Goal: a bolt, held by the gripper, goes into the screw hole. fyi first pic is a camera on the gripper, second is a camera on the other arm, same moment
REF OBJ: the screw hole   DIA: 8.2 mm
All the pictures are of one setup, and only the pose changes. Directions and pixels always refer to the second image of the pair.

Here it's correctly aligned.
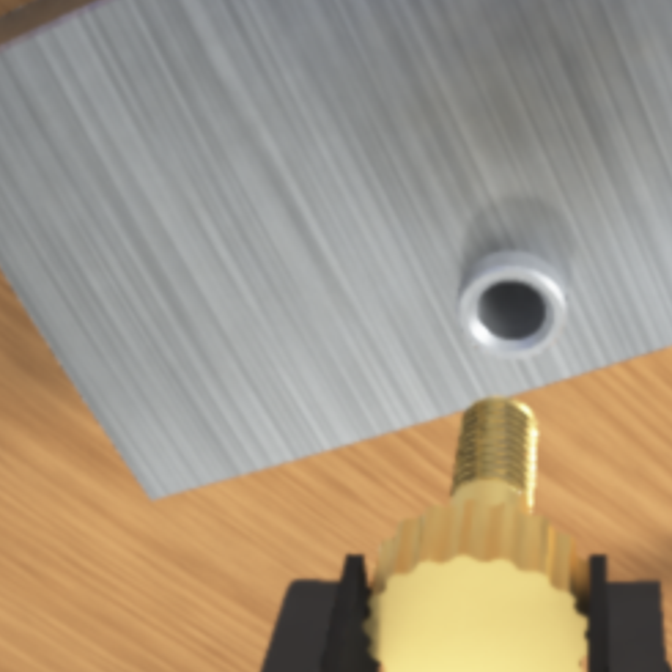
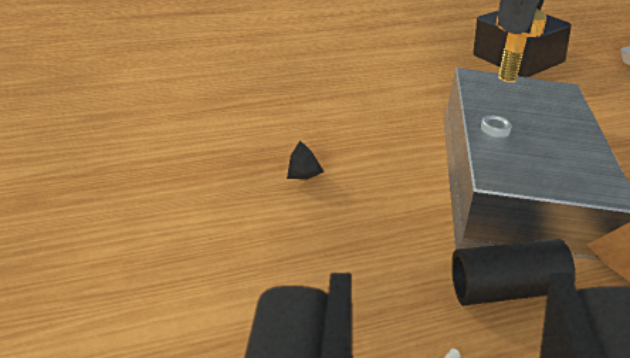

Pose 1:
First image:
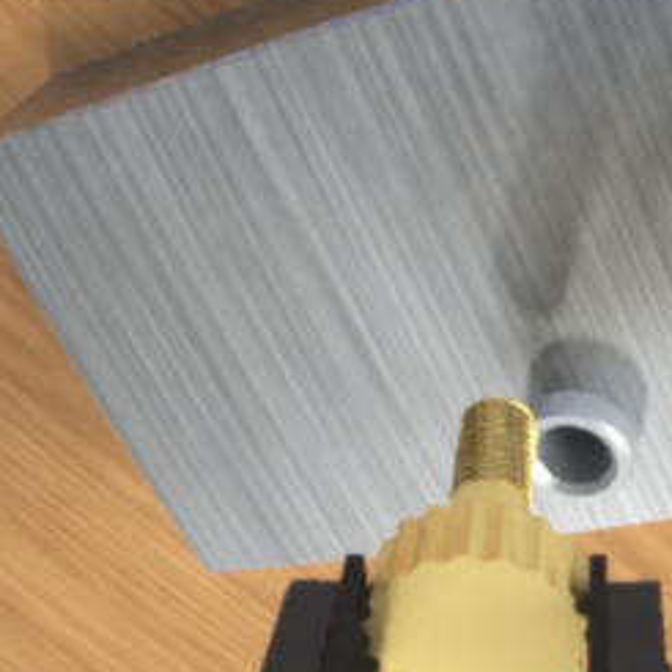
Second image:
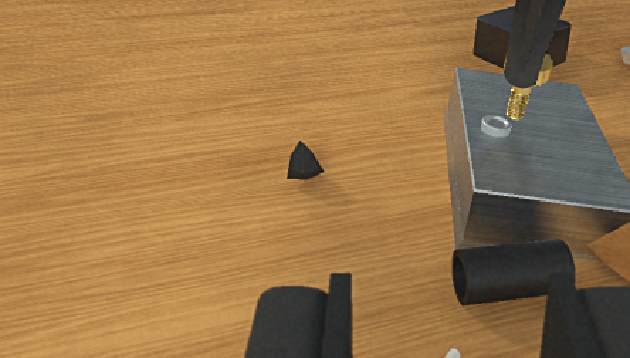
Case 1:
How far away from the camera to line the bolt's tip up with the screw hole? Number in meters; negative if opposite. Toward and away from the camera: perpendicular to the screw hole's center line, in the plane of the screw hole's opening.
-0.006

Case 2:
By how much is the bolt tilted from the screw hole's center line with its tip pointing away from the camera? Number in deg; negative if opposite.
12

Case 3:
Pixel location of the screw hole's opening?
(497, 121)
